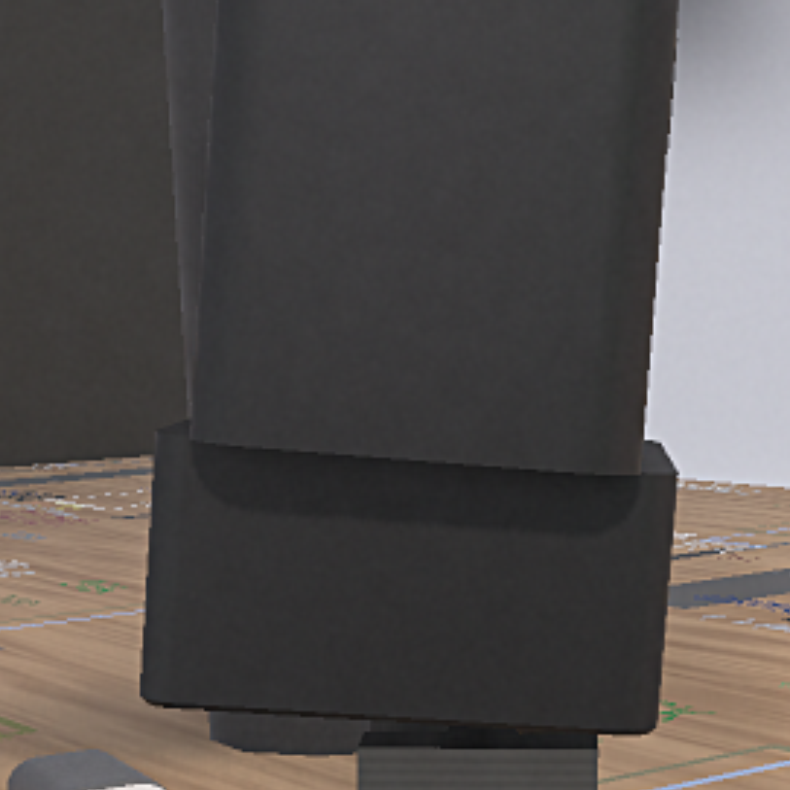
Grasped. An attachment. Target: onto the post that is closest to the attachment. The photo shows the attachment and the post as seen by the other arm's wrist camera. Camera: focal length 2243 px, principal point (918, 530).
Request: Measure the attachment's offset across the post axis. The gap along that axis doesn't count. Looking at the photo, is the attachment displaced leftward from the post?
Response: Yes
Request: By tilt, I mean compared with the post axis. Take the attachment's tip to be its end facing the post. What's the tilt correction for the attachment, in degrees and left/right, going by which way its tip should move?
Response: 3° right
